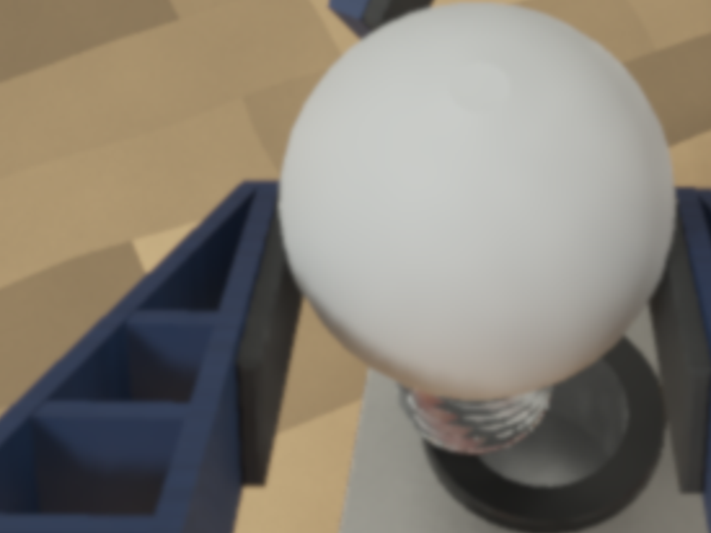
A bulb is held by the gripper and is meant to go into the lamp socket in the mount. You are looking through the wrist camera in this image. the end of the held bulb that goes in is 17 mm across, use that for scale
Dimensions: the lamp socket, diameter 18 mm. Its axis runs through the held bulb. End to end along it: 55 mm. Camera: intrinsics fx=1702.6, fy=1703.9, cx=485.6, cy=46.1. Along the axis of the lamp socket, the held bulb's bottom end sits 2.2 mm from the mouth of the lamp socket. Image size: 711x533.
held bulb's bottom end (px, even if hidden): (474, 383)
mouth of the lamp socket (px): (543, 408)
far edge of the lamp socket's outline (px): (546, 336)
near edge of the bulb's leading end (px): (470, 451)
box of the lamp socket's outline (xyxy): [459, 336, 627, 485]
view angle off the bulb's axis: 25 deg
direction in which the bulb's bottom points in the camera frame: [-0.01, 0.59, 0.81]
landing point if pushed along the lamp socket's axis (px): (474, 394)
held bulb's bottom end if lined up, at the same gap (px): (544, 398)
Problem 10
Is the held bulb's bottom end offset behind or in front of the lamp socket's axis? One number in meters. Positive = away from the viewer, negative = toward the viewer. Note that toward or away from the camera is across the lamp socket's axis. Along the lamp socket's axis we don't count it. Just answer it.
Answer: 0.0013
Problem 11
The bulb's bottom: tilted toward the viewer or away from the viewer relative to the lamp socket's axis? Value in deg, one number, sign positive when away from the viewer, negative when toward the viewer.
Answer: 5
